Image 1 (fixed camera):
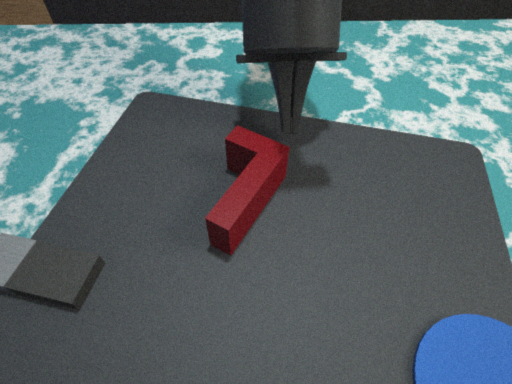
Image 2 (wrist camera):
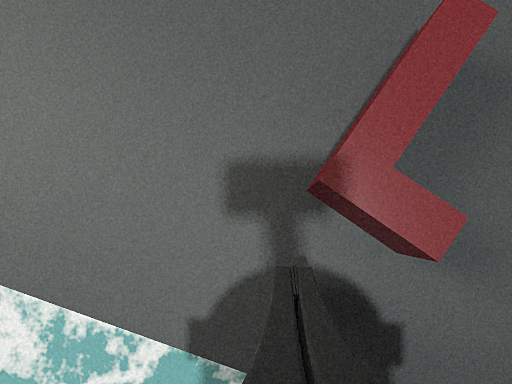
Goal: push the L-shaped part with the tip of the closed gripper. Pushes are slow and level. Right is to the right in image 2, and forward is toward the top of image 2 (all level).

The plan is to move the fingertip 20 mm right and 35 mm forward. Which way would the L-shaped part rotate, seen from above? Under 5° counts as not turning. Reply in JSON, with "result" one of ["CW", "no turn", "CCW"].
{"result": "no turn"}
